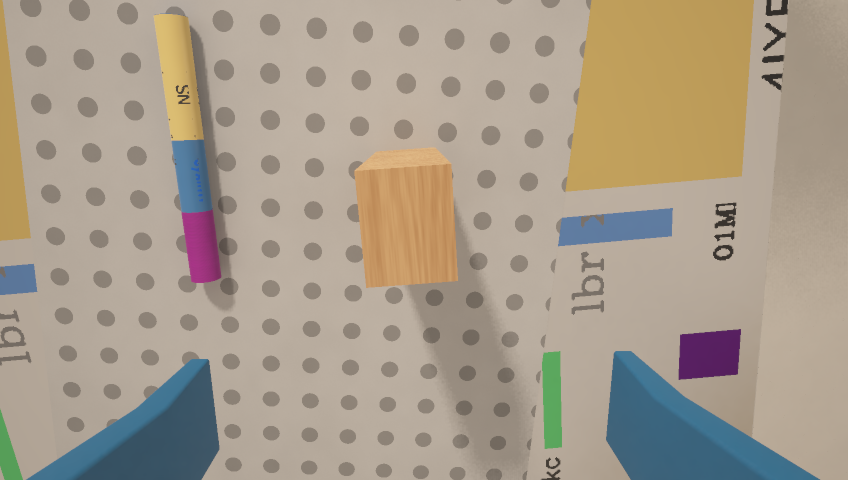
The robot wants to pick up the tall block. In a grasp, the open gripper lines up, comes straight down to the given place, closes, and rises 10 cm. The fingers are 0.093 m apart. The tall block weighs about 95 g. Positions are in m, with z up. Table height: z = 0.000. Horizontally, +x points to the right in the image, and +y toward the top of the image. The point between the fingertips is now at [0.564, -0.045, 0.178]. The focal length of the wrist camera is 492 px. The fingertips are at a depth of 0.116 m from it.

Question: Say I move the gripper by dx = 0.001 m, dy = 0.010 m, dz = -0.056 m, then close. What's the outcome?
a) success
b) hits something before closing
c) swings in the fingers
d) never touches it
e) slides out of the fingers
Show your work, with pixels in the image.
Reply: Open fingertips: [279, 285] and [552, 281]
Their height above the table: 0.122 m
Way in: clear.
Between the pads: nothing. They close 0.009 m short of it.
Answer: d

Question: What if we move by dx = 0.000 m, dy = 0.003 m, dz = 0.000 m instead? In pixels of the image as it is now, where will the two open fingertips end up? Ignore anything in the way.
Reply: [213, 393] and [610, 385]

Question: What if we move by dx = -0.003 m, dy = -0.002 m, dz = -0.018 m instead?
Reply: [230, 374] and [572, 367]

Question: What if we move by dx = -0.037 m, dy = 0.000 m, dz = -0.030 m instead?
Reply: [124, 349] and [443, 344]

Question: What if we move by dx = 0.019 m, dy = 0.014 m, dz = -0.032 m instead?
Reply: [318, 301] and [635, 296]

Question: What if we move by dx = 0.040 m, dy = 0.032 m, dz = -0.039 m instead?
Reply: [390, 234] and [698, 230]

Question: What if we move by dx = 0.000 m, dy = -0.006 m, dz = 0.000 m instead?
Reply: [216, 426] and [607, 418]
